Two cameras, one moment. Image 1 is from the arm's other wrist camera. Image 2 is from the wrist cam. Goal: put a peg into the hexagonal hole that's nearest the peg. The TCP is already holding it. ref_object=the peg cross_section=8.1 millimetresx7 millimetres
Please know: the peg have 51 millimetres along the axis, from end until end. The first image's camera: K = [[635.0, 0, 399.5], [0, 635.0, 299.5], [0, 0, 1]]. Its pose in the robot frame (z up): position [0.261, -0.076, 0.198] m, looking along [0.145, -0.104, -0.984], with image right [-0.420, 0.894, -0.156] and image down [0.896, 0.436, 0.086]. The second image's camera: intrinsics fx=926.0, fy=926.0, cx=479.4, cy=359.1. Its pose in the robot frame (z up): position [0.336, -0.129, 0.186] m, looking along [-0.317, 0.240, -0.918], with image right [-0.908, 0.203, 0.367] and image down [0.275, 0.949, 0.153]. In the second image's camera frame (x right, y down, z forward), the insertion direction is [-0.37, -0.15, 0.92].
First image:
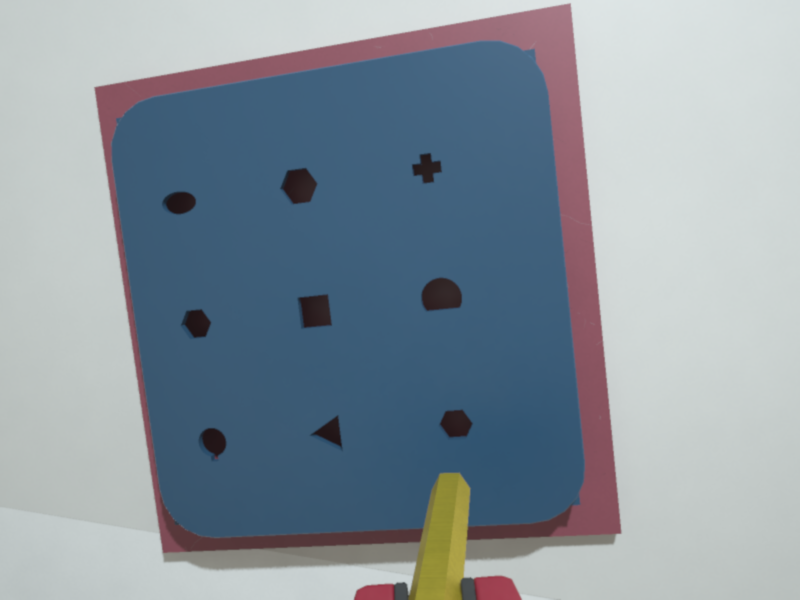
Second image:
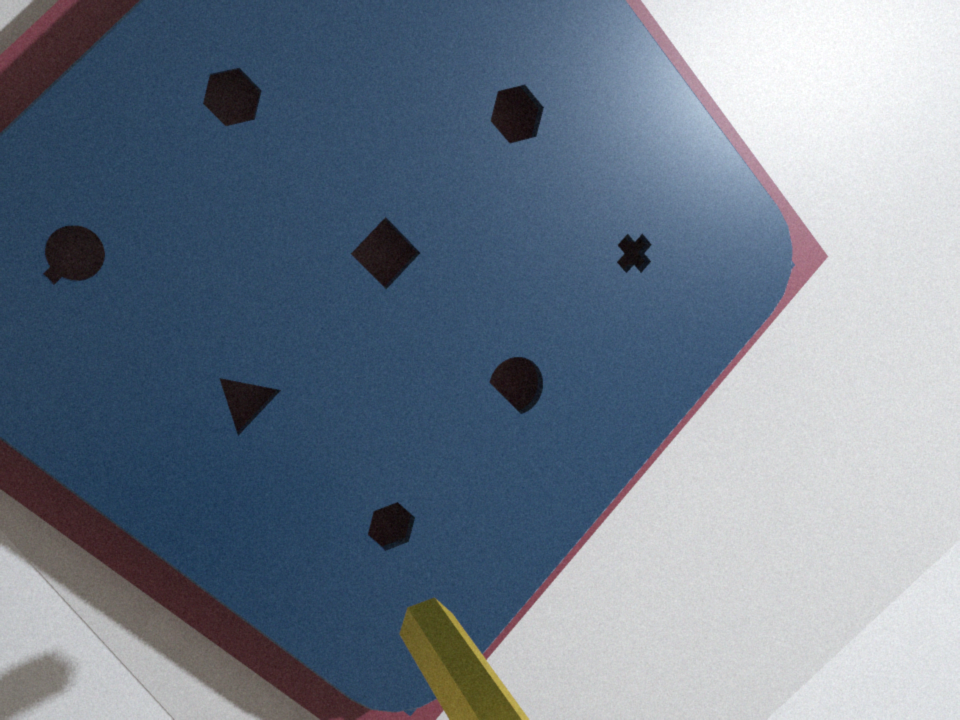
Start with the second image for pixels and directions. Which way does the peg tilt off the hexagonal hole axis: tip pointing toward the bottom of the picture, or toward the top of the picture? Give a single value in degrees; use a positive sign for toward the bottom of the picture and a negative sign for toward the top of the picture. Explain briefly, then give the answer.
Tip at (426, 623)
20 mm back along its center line: (474, 697)
If it were straight, that would be at (477, 691)
The difference has a component of 5.5 px toward the bottom of the picture
At about 7.57 px/mm, that's 5.5 / 7.57 = 0.7 mm
Its back end leans asin(0.7 / 20) = 2° that way, so its tip points toward the top of the picture
Answer: -2
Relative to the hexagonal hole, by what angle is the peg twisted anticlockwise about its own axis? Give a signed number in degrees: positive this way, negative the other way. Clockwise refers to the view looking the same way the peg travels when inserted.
-2
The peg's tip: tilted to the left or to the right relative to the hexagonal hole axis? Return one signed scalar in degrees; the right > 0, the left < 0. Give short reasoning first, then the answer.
Tip at (426, 623)
20 mm back along its center line: (474, 697)
If it were straight, that would be at (477, 691)
The difference has a component of 2.9 px to the left
At about 7.77 px/mm, that's 2.9 / 7.77 = 0.4 mm
Its back end leans asin(0.4 / 20) = 1° that way, so its tip points to the right
Answer: 1
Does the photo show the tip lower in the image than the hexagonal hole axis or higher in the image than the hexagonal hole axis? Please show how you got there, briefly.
Tip at (426, 623), hexagonal hole at (391, 526)
Gap along the axis ≈ 29.7 mm
Pushed straight in, it lands at (372, 552)
Its miss has a component of 22.9 px toward the bottom of the picture
Scale that way ≈ 5.55 px/mm
Offset = 22.9 / 5.55 = 4.1 mm
Answer: lower
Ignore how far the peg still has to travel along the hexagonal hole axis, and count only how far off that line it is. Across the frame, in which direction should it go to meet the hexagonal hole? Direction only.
right
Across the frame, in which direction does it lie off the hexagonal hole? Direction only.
left
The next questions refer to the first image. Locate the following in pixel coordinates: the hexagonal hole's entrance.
(455, 424)
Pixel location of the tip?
(450, 489)
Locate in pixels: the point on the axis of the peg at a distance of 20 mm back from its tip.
(444, 535)
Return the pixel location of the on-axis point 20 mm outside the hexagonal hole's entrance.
(449, 449)
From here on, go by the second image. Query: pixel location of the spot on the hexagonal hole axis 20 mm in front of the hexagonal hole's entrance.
(428, 568)
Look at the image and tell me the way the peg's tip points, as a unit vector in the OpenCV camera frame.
[-0.35, -0.19, 0.92]
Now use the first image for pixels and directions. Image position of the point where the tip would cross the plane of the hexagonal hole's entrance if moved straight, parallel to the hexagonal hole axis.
(459, 445)
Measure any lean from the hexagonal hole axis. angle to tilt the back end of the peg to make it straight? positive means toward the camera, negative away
+2°
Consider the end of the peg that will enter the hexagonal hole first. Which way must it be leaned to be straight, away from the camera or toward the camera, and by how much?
Away from the camera, 2°
